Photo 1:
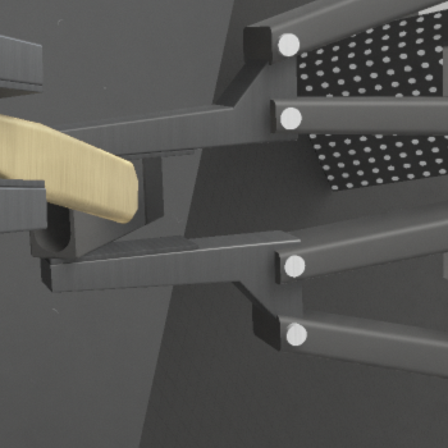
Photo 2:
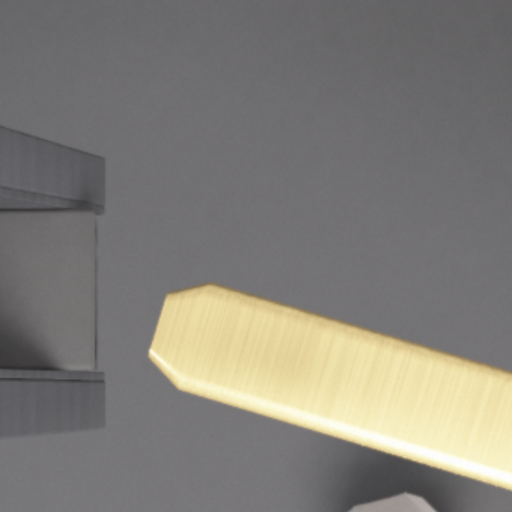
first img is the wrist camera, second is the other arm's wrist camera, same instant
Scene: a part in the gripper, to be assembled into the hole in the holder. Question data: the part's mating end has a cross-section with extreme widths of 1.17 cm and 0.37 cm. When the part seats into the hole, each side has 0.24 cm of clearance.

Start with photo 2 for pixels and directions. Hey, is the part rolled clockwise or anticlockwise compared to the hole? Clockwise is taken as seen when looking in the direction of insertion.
anticlockwise
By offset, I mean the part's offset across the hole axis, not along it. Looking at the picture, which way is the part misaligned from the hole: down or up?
Down
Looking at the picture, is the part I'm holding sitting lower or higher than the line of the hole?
lower
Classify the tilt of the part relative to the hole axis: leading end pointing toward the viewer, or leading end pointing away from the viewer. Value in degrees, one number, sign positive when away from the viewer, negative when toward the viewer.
2.6
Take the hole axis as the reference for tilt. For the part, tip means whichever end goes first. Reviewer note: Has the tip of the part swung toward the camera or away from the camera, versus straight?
The tip has swung 2.6° away from the camera.
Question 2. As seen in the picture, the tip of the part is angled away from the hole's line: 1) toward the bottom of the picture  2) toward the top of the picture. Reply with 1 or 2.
2
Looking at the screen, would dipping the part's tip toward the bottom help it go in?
Yes
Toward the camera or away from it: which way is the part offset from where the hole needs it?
Toward
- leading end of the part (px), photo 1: (132, 194)
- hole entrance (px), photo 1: (51, 213)
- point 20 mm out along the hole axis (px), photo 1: (2, 231)
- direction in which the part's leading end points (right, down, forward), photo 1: [0.45, 0.12, 0.88]
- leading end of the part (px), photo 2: (158, 324)
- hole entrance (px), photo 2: (95, 293)
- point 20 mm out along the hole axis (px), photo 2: (261, 292)
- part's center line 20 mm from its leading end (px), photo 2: (342, 380)
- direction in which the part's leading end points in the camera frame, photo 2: [-0.96, -0.29, 0.04]
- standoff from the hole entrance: 7 mm
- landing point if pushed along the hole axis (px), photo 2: (89, 324)
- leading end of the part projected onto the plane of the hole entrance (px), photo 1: (146, 188)
